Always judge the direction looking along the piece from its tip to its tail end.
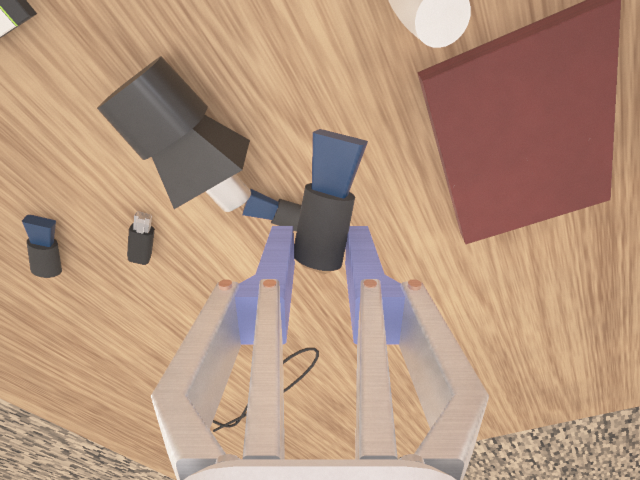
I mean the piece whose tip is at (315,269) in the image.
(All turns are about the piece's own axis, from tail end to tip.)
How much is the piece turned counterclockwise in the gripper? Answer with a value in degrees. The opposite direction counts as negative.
20.5
